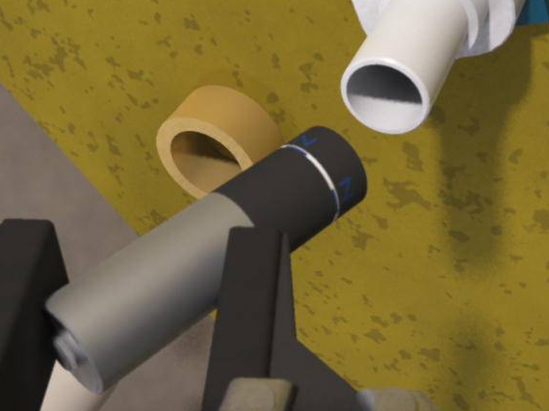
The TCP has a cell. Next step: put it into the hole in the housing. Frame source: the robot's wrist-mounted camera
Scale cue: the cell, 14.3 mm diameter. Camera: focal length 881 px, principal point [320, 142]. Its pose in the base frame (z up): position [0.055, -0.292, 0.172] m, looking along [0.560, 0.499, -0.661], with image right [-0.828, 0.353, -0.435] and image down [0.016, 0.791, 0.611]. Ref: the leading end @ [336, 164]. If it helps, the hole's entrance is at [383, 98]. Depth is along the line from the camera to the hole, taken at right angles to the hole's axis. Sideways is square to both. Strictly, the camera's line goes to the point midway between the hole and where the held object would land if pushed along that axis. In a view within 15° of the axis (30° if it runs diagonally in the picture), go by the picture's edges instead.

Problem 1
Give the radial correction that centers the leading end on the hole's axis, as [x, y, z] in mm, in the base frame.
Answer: [1.9, 4.2, 0.1]
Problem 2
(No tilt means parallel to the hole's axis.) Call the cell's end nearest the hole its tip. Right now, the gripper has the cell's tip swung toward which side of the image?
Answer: Right
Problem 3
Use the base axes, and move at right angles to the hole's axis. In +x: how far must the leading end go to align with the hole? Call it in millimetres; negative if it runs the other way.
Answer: 2
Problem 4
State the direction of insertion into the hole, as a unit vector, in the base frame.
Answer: [0.08, 0.00, -1.00]
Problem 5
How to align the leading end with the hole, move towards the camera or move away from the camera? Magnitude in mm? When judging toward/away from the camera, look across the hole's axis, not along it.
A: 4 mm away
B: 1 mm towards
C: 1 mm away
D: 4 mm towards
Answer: A
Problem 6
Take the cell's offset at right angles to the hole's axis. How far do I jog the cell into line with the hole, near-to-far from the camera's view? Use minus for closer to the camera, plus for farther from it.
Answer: +4 mm
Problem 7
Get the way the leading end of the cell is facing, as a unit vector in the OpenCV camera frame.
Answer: [0.70, -0.47, 0.54]
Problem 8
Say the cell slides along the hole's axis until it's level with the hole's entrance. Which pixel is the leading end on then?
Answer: [385, 77]
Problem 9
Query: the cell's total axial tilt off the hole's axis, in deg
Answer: 22.8°
